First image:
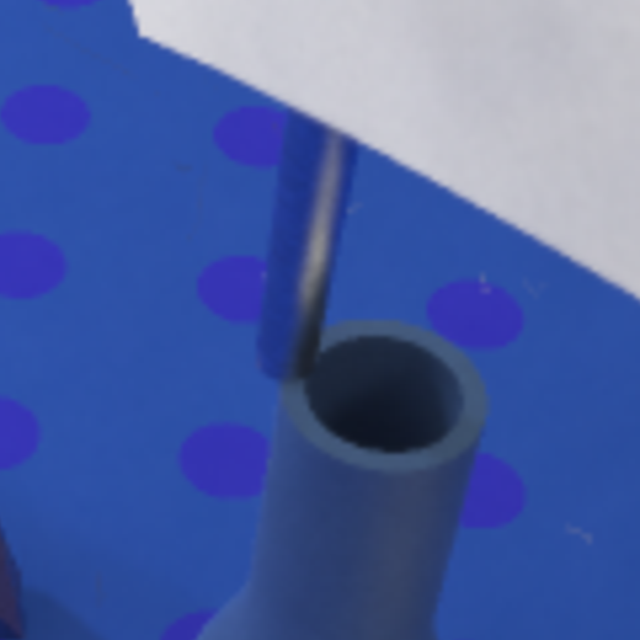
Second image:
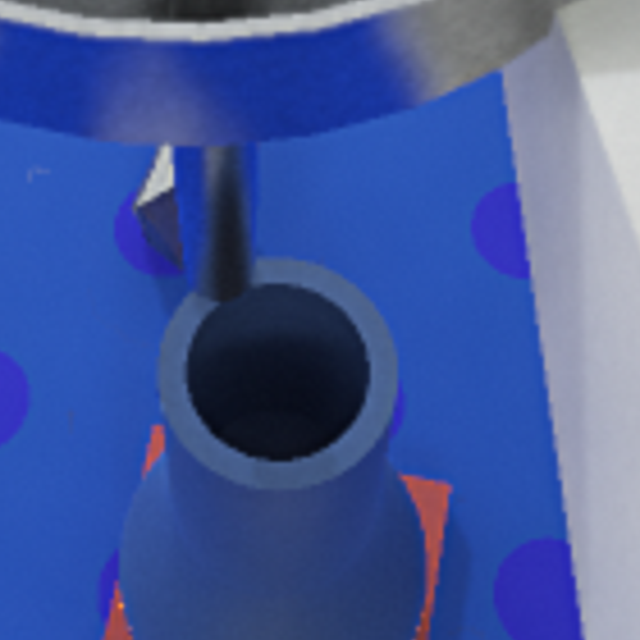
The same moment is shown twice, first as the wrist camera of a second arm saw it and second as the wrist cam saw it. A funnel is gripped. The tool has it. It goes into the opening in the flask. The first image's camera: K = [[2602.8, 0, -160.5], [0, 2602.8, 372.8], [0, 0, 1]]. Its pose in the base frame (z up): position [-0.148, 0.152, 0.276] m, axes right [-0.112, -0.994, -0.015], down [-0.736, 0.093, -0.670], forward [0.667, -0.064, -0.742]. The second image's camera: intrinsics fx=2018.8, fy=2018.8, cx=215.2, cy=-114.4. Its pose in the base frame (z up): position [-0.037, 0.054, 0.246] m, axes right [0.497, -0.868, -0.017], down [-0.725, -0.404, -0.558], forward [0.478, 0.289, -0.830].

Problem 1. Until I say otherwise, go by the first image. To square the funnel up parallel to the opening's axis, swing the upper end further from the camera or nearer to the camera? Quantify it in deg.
0.0°
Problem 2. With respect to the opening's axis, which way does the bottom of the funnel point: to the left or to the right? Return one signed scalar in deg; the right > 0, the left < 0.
0.0
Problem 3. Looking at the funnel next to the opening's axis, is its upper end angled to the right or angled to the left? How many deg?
0.0°
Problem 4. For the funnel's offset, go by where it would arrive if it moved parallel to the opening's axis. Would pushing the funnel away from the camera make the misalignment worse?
Yes
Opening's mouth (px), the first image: (383, 393)
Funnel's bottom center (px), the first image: (285, 359)
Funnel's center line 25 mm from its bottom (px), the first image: (314, 179)
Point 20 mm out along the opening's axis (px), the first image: (413, 251)
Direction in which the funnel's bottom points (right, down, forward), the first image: [0.02, 0.67, 0.74]
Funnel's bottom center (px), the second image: (219, 269)
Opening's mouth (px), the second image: (277, 370)
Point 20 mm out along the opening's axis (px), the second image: (279, 276)
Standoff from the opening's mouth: 0 mm
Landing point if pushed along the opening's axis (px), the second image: (219, 269)
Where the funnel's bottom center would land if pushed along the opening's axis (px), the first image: (284, 361)
